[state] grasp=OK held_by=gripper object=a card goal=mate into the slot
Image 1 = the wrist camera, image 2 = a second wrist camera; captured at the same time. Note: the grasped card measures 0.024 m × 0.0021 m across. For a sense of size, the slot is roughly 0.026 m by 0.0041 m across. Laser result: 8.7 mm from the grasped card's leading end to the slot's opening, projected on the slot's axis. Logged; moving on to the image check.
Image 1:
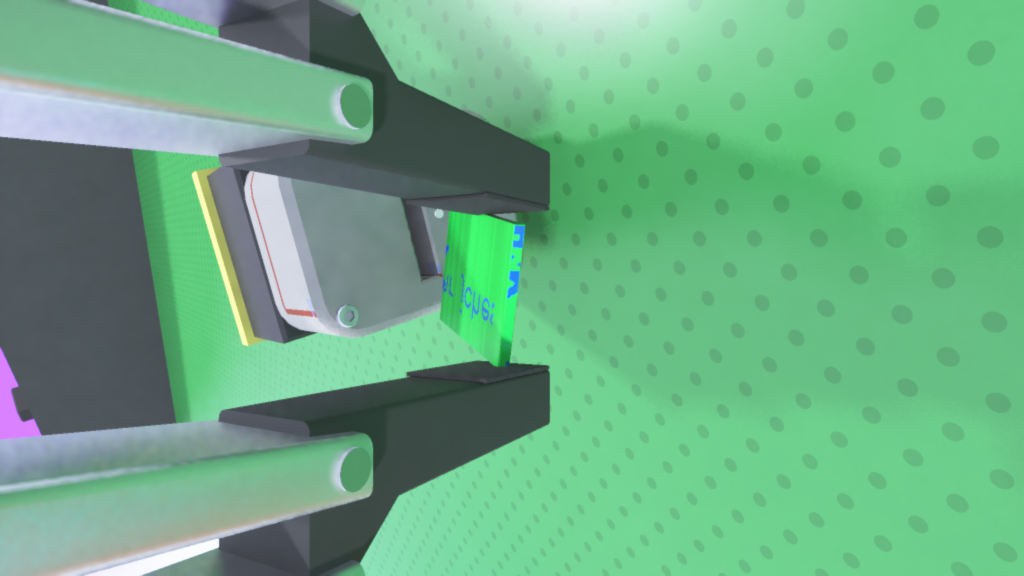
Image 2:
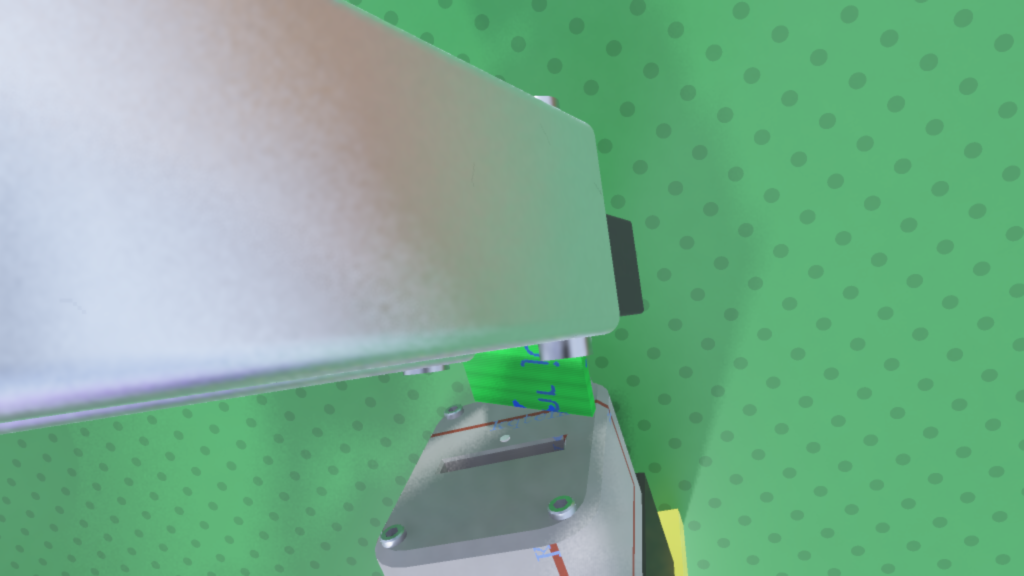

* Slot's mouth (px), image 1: (416, 219)
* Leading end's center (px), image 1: (449, 262)
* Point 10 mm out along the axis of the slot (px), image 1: (439, 214)
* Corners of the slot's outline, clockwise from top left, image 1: (392, 160), (410, 156), (439, 275), (423, 280)
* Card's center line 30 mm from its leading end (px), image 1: (506, 295)
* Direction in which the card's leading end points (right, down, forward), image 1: [-0.39, -0.22, 0.90]
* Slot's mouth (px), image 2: (500, 454)
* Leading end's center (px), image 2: (533, 405)
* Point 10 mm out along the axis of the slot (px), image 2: (483, 411)
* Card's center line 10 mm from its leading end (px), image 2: (523, 365)
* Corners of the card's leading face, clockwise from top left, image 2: (479, 394), (596, 409), (592, 417), (475, 402)
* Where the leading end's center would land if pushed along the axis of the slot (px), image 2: (547, 444)
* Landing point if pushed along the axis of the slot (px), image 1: (429, 263)

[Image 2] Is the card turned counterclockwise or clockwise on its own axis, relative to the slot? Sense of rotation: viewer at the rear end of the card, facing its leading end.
Clockwise

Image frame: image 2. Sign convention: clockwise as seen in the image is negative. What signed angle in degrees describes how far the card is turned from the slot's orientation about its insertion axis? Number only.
-16

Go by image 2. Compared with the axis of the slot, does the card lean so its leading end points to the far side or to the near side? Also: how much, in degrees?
Far side, 16 degrees

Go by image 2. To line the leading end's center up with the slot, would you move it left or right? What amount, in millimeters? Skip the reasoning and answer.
Left, 9.3 mm

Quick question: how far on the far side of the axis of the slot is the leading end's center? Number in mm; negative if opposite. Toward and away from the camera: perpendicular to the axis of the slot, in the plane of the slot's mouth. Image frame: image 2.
-3.2

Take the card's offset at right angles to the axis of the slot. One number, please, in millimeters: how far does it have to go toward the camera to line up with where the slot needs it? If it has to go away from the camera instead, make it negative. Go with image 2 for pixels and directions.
-3.2 mm

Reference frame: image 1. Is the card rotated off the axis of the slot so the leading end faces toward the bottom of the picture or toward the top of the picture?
Up
